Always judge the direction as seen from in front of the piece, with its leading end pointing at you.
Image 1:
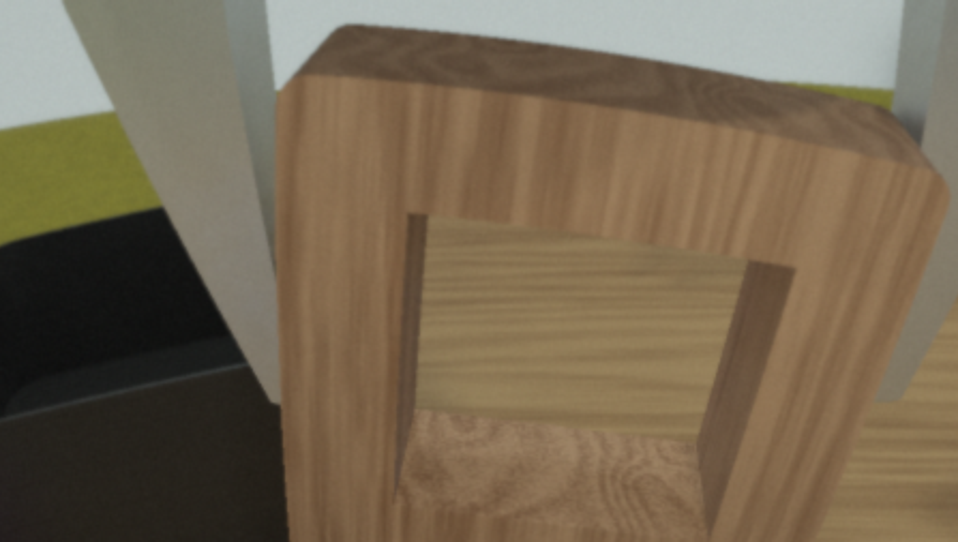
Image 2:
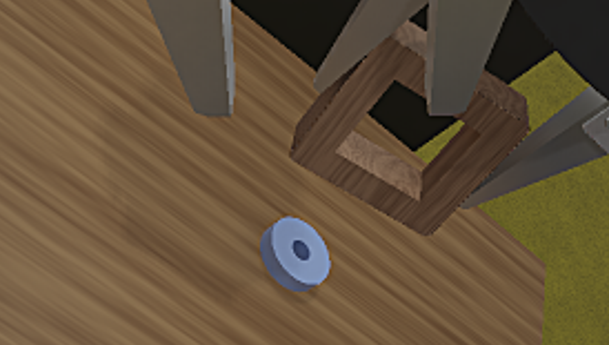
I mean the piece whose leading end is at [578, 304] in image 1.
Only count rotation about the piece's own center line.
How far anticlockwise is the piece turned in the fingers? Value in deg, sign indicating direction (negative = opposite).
9
